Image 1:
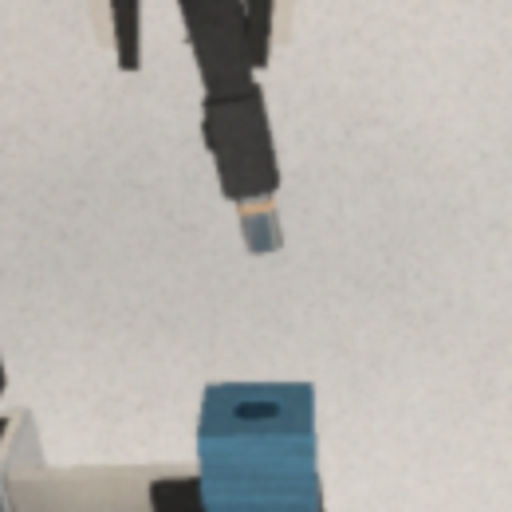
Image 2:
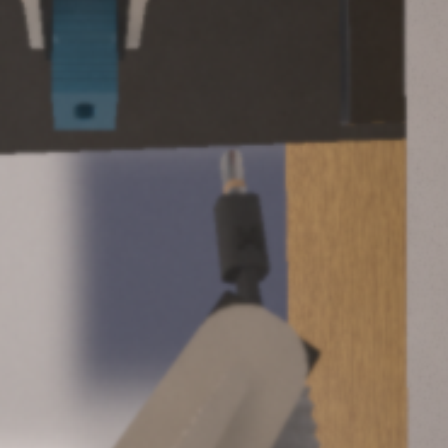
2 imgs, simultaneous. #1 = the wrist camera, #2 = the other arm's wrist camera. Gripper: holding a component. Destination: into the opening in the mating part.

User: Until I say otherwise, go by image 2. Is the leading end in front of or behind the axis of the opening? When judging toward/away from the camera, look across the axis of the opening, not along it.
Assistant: Behind

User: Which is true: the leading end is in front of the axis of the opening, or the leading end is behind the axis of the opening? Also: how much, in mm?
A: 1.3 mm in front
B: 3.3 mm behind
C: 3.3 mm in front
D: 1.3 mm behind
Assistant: B

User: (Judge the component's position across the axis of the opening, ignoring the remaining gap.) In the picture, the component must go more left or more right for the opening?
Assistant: More left

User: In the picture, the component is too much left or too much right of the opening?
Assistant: Too much right

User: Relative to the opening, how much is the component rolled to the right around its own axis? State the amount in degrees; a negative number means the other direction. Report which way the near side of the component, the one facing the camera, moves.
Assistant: 2

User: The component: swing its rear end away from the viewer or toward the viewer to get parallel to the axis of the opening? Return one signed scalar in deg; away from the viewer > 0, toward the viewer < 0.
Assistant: 8

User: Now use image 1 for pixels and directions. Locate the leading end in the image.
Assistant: (265, 248)

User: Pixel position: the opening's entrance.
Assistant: (256, 408)

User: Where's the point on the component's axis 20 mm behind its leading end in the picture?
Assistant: (232, 99)

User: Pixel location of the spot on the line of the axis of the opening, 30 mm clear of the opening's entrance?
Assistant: (238, 154)

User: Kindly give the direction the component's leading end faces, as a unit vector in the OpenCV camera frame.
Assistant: [0.22, 0.87, 0.43]

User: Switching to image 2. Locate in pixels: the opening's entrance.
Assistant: (84, 112)

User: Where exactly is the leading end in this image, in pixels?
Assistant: (230, 157)

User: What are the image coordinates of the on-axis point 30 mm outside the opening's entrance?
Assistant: (84, 287)

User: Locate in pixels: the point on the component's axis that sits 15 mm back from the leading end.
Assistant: (240, 240)

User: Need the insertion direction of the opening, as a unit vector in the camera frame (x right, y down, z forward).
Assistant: [0.00, -0.93, 0.38]

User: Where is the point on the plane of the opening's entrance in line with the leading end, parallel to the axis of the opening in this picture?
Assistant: (226, 113)

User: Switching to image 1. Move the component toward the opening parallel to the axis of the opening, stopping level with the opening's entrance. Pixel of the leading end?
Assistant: (268, 304)

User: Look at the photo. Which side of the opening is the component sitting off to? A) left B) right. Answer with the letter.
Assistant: B

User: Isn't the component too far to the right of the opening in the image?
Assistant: Yes

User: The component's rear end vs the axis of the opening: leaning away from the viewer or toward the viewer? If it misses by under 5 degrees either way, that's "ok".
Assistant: ok
